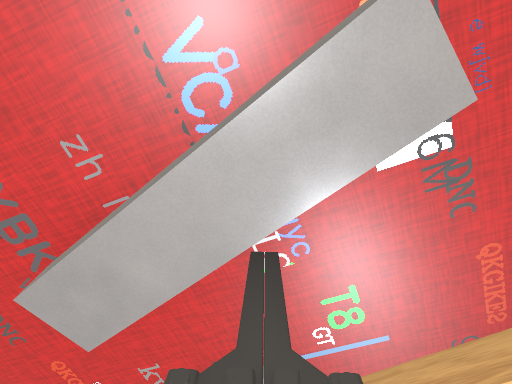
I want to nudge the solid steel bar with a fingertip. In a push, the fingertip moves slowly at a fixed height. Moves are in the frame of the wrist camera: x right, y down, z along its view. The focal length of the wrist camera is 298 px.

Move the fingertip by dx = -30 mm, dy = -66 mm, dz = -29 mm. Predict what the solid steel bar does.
It slides, and turns counterclockwise by about 35° (seen from above).

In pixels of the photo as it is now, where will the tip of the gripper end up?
(173, 88)
